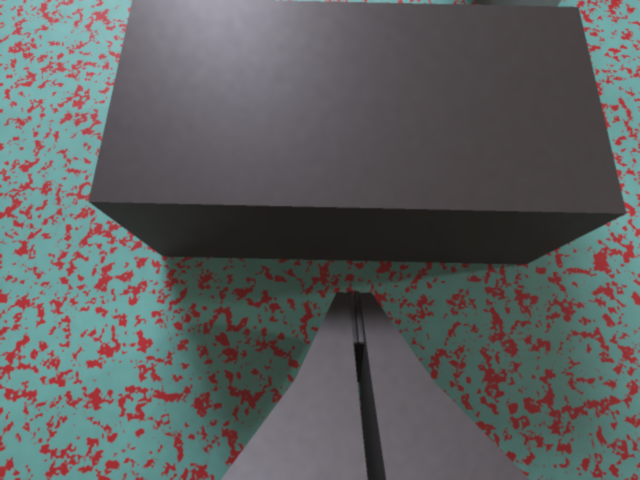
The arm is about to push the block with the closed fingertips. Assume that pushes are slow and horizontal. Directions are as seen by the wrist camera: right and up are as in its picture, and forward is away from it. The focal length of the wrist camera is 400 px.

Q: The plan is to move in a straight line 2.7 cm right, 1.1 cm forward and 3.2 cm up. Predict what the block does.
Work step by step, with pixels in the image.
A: The push goes from [352, 310] to [433, 206].
In the image, it goes mostly up.
The center of mass is at [349, 144]. Projected to the push's height, it's at [347, 157].
The push's line passes right of the center of mass.
Pushing up, right of the center of mass, turns it counterclockwise.
Answer: It slides, and turns counterclockwise by about 15° (seen from above).
